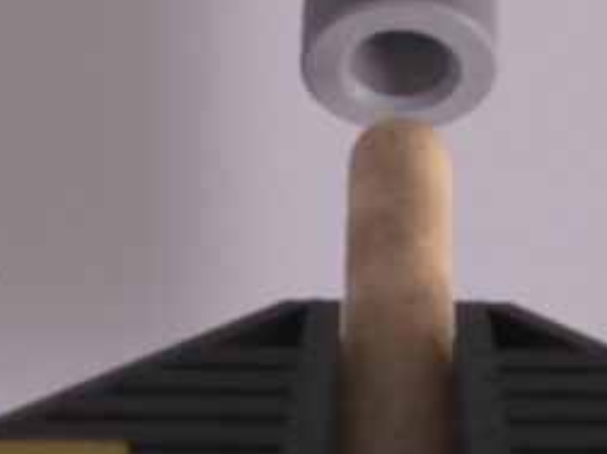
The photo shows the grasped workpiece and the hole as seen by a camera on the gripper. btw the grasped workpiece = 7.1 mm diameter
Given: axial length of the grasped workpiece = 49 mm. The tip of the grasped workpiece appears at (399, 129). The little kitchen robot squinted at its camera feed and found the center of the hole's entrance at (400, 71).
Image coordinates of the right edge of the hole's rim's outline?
(450, 72)
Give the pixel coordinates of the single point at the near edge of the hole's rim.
(400, 37)
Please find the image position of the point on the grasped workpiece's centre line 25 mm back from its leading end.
(396, 432)
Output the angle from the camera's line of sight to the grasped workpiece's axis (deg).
50°
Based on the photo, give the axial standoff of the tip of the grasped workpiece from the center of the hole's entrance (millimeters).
5.4 mm
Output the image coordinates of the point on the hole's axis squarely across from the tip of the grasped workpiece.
(399, 129)
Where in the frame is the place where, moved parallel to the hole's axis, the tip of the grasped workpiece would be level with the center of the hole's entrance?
(400, 72)
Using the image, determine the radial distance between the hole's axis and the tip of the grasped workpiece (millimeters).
0.0 mm
